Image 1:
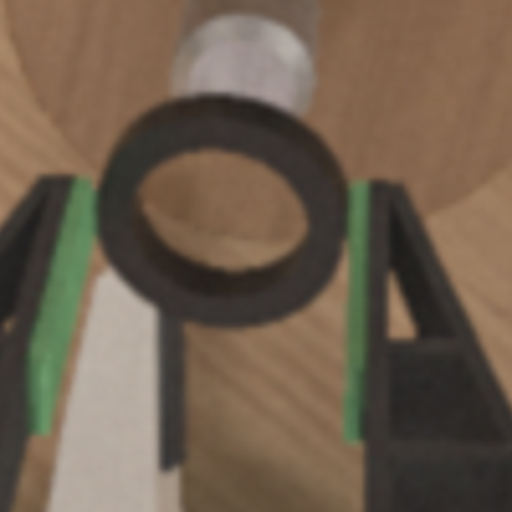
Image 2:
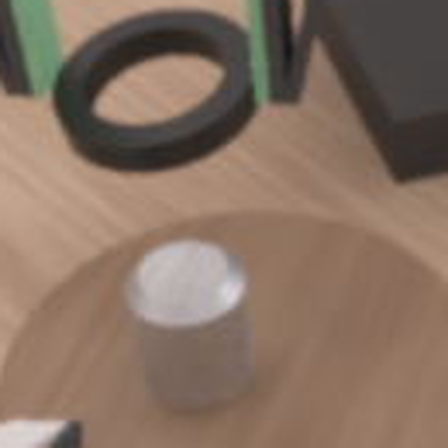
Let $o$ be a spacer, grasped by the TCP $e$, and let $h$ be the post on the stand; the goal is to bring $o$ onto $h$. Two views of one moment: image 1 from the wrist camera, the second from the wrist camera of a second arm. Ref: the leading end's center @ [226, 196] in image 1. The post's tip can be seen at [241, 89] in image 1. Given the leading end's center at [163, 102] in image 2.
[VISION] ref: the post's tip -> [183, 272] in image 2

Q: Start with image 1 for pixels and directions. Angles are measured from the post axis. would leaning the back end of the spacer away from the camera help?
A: no
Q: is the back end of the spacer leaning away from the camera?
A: yes
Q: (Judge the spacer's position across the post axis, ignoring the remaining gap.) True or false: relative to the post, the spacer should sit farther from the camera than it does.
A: True
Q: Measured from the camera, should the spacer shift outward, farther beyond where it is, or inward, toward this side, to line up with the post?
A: Outward
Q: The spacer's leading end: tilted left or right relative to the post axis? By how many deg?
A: Right, 5 degrees
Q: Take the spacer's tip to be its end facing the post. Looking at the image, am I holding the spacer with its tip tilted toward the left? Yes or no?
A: No
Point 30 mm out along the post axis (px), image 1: [221, 244]
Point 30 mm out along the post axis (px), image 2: [151, 86]
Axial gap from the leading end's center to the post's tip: 26 mm
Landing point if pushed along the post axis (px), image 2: [188, 259]
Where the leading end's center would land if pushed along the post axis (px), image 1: [243, 69]
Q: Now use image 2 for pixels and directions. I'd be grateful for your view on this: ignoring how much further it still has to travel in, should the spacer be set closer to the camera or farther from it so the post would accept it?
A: closer
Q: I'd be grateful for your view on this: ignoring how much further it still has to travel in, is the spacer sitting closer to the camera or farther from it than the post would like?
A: farther
